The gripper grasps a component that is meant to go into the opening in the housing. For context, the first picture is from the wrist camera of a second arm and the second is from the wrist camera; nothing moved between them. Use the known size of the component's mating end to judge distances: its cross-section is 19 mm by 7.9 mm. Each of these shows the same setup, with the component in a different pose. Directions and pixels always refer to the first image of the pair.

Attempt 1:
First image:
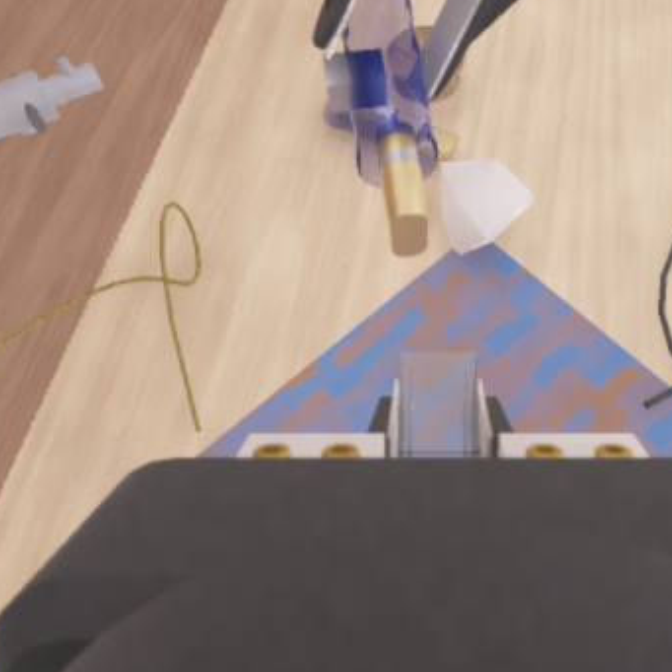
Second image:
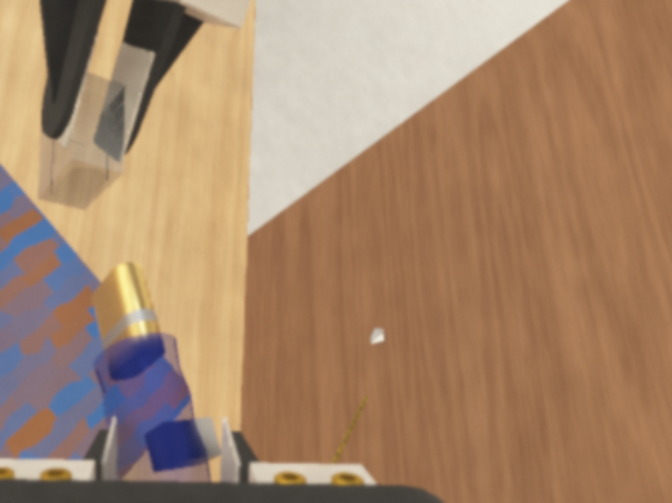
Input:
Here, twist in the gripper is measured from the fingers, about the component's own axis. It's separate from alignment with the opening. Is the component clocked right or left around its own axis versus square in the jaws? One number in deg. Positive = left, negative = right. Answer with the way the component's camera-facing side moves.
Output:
+29

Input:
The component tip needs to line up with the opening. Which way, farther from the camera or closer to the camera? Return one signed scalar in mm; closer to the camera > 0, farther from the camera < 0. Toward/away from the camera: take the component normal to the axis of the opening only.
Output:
-12.0

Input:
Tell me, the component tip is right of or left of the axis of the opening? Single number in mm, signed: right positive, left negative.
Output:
-5.8

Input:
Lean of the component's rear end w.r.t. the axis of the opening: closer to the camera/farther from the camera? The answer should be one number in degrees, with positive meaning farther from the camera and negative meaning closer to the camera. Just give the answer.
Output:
-14

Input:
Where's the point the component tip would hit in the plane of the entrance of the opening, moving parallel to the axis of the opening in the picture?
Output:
[406, 352]

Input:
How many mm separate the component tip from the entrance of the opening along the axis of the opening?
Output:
28.3 mm

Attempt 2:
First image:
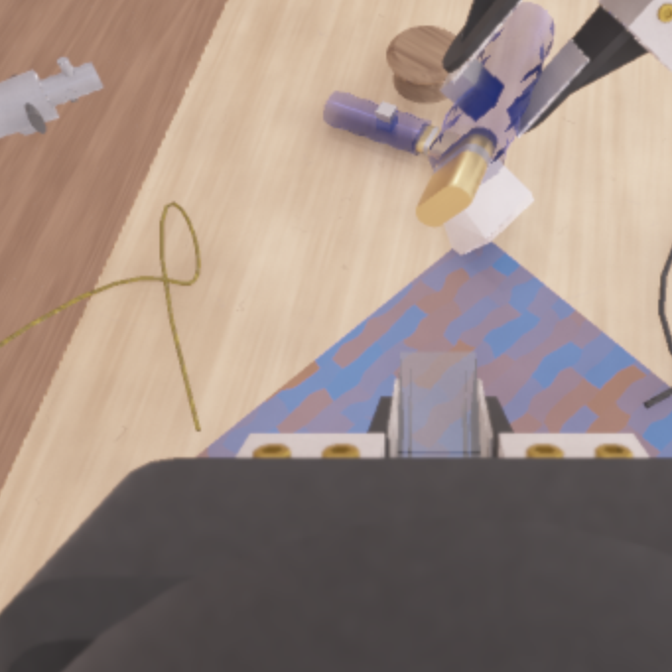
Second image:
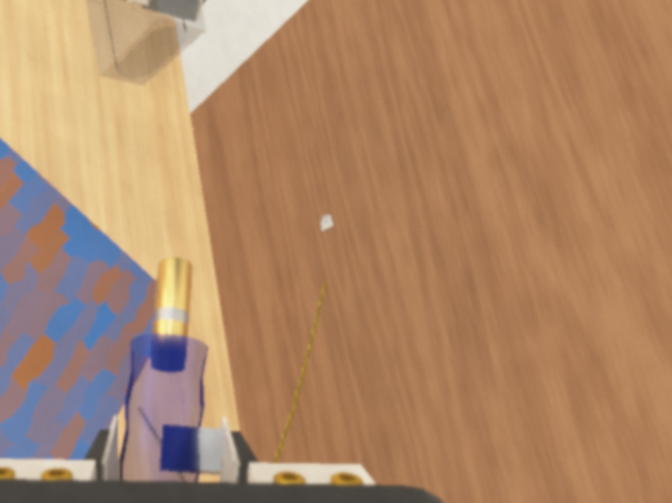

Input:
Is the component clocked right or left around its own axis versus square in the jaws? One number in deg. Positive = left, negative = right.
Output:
0

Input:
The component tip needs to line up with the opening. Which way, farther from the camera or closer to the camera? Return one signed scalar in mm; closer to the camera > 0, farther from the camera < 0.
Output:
+3.8

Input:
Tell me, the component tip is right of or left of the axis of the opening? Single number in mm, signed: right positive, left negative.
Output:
+1.5

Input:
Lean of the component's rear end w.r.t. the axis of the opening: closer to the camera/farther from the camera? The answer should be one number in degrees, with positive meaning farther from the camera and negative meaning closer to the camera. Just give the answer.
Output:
0

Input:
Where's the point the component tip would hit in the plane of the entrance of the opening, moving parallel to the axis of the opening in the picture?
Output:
[445, 396]

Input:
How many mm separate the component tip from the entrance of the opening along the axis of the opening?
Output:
52.6 mm

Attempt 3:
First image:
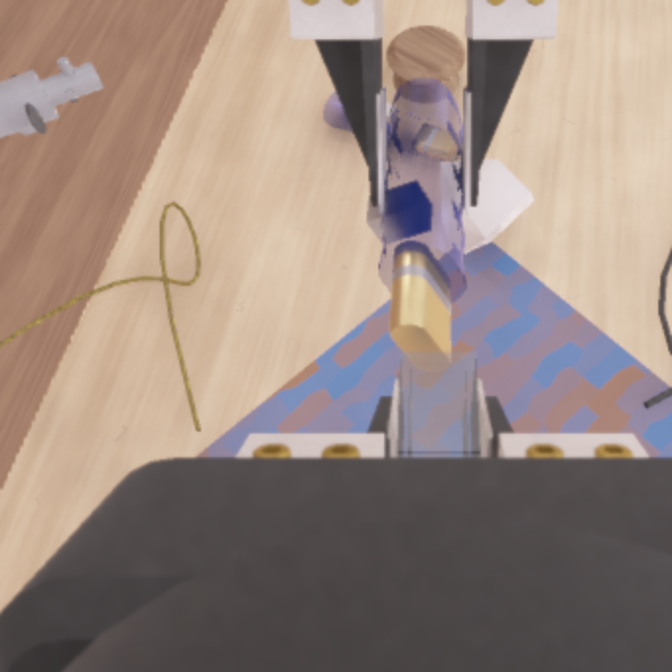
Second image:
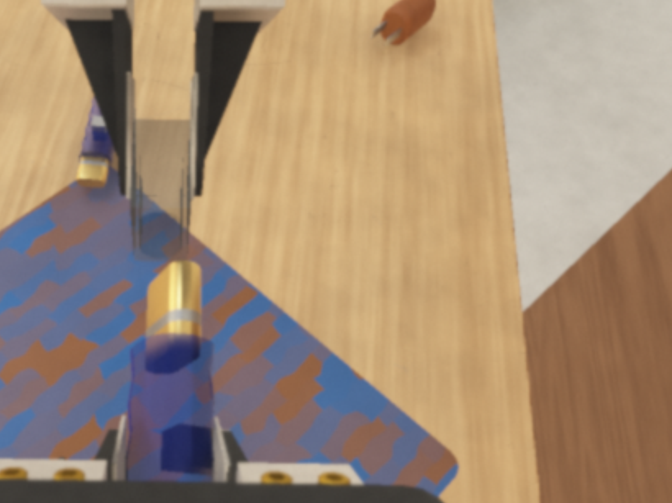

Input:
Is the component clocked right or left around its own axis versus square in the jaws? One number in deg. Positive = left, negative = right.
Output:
+25

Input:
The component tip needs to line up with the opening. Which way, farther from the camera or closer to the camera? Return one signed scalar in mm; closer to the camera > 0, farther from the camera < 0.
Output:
+1.8

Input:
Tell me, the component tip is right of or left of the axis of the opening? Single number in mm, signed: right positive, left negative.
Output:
-3.3

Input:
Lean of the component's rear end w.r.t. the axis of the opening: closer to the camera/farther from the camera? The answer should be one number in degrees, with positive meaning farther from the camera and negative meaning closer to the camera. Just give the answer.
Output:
0

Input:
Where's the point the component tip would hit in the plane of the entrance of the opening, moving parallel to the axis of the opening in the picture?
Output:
[420, 391]

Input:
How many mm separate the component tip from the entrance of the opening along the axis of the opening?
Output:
10.1 mm

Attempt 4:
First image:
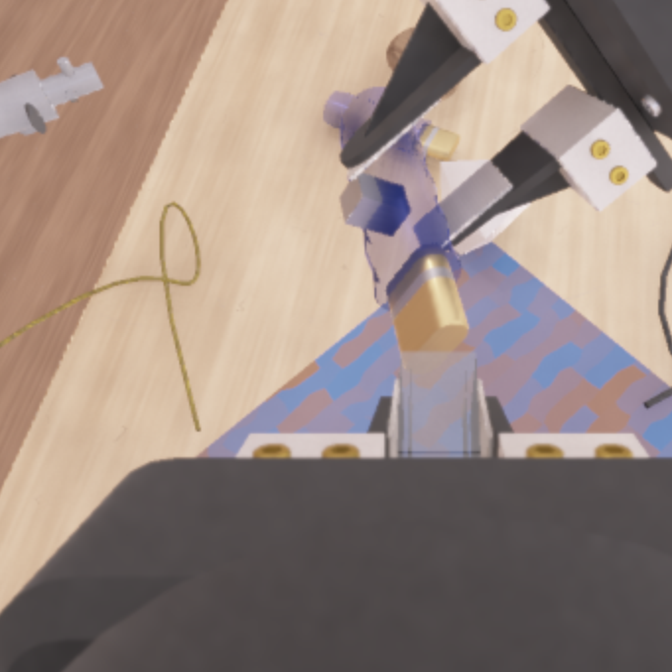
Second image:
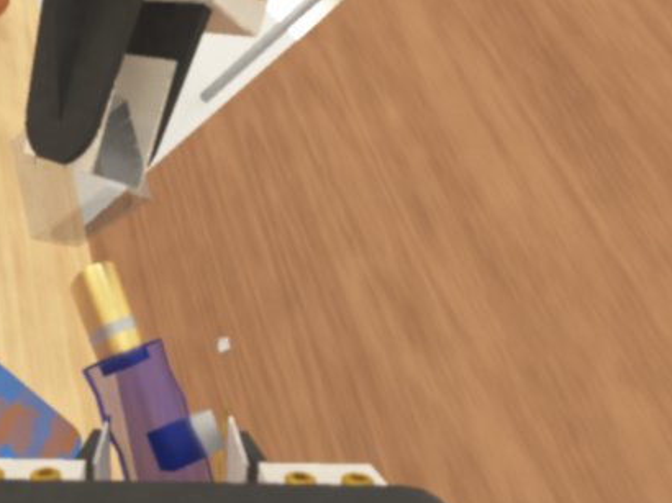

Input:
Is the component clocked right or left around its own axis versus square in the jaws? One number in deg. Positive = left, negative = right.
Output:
+20

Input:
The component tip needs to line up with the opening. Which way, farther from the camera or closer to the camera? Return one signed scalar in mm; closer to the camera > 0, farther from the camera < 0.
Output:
+3.9

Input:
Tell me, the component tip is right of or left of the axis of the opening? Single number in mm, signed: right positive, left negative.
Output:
-0.2

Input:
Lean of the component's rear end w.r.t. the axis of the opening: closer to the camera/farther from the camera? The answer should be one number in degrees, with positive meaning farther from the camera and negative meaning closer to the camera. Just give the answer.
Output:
0

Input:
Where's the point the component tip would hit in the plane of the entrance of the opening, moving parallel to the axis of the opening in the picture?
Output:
[436, 397]

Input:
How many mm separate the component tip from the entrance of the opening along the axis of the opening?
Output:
11.2 mm
